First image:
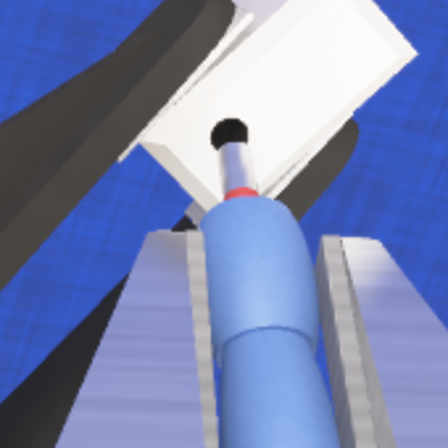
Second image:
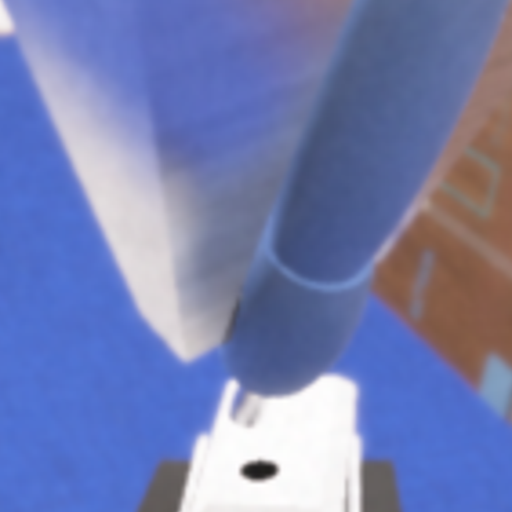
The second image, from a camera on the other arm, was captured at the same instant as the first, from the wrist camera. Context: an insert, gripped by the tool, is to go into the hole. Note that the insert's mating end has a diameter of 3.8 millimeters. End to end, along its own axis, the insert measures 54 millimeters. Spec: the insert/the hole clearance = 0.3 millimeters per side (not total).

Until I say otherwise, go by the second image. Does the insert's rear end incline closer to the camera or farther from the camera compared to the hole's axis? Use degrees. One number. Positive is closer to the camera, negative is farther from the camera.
27
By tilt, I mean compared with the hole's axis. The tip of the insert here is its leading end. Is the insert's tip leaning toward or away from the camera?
It's leaning away from the camera.
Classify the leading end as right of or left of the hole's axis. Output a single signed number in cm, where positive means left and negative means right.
0.11
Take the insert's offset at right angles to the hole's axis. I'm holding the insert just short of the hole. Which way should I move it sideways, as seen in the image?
Right.
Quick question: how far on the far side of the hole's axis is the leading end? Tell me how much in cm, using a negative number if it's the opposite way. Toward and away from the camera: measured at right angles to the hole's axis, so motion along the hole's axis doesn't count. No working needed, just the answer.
-0.04
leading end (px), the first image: [234, 153]
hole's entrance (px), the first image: [229, 136]
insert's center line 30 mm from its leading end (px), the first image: [274, 404]
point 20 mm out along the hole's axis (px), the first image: [276, 200]
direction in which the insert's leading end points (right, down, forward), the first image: [-0.05, -0.73, 0.68]
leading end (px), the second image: [244, 413]
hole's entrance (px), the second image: [259, 470]
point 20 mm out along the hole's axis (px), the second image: [250, 285]
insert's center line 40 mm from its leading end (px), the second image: [383, 91]
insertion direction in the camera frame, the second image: [0.01, 0.88, 0.47]
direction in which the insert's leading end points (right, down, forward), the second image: [-0.30, 0.57, 0.76]
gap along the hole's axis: 0.69 cm
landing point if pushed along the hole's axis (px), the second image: [248, 472]
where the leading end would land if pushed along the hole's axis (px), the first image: [219, 133]
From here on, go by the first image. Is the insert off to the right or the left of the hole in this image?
The left
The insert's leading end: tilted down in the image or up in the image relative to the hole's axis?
up
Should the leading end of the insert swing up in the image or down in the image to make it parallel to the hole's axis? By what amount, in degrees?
down, 30°
